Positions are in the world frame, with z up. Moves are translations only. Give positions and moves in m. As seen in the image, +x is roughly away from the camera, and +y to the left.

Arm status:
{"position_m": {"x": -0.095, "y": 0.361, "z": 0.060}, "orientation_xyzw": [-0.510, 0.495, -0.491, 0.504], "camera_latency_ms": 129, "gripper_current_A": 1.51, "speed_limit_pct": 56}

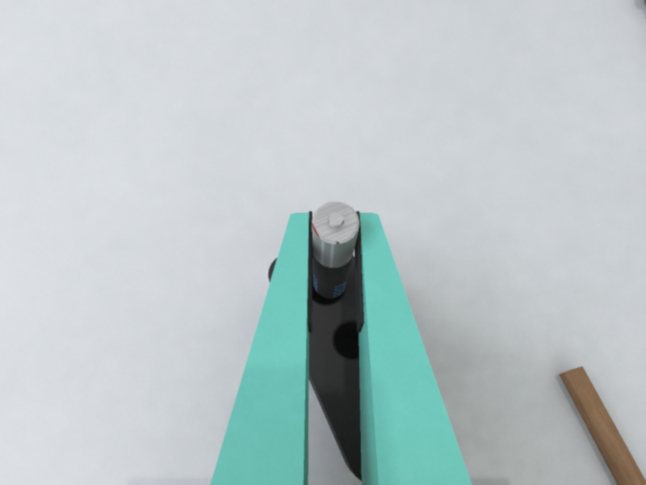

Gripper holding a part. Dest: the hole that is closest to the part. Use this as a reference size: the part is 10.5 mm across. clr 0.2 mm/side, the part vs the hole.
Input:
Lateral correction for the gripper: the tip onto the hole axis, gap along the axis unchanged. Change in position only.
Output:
{"x": -0.002, "y": 0.001, "z": 0.000}

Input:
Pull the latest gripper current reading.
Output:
1.51 A
